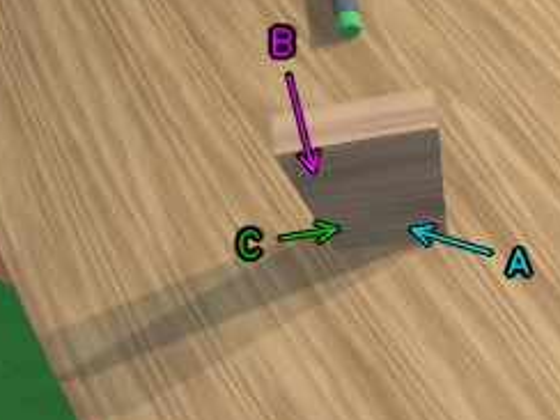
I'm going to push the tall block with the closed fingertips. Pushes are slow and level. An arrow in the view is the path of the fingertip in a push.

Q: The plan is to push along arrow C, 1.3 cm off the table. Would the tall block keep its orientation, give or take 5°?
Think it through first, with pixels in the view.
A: The push goes from (280, 238) to (335, 229).
In the view, it goes mostly right.
The center of mass is at (374, 184). Projected to the push's height, it's at (386, 220).
The push's line passes through the center of mass.
Pushing right, through the center of mass, slides it with almost no turn.
Answer: Yes
